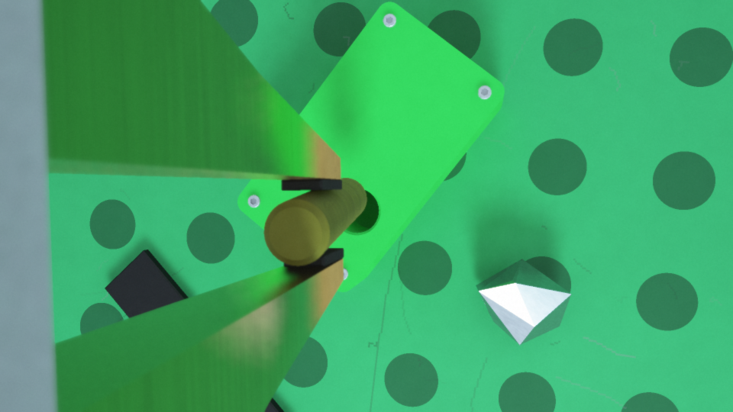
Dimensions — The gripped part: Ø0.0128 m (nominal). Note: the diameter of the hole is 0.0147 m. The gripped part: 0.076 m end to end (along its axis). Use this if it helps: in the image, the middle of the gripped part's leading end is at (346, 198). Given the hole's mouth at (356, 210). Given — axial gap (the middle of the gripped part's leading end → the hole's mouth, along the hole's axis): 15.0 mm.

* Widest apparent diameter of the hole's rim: 45 px
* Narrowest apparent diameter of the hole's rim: 44 px
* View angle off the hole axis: 11°
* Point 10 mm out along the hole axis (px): (350, 211)
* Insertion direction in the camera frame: [0.18, -0.03, 0.98]
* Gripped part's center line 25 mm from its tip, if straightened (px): (326, 199)

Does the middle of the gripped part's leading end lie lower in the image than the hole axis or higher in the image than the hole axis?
Higher

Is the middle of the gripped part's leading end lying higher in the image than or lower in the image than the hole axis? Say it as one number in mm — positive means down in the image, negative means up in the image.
-4.2

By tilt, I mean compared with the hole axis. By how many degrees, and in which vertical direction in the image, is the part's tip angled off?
4° up

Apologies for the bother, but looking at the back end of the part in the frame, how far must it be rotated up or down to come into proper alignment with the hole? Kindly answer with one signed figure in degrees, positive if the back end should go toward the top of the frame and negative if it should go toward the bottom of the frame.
+4°

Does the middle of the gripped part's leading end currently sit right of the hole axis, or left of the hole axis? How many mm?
0.1 mm left

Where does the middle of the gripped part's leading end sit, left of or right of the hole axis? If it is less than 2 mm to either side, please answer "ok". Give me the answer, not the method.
ok

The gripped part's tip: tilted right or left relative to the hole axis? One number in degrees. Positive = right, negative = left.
-5
